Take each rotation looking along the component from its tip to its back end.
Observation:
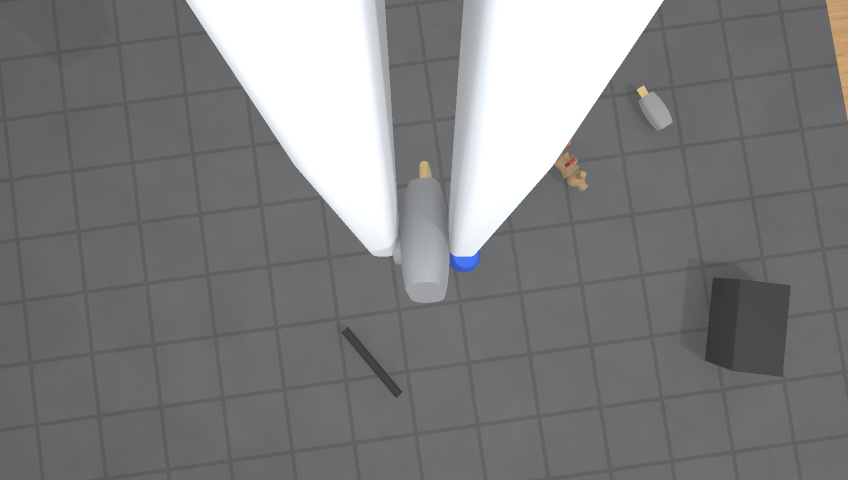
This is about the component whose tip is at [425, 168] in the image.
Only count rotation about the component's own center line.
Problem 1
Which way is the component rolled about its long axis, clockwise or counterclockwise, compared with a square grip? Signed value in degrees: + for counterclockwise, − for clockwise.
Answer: -11.3

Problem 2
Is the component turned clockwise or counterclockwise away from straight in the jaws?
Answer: Clockwise
